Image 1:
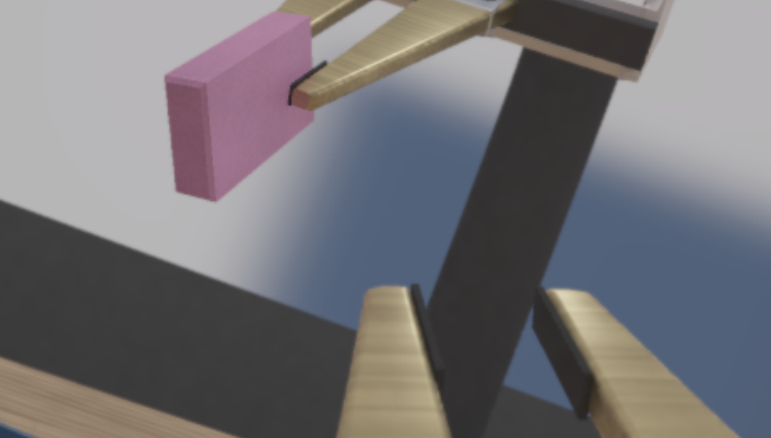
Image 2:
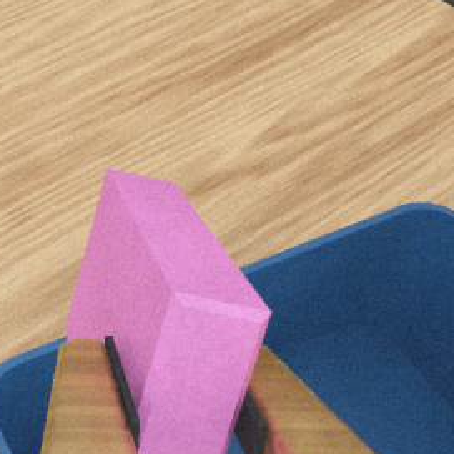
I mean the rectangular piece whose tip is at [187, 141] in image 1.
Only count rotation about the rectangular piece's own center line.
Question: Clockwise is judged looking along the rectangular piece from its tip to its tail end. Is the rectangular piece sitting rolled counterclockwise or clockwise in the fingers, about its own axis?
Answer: counterclockwise
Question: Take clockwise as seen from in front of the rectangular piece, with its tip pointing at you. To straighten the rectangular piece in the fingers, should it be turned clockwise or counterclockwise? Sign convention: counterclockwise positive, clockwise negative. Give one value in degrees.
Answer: -11.8
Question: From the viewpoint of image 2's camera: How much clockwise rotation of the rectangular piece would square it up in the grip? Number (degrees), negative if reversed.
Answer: -11.8
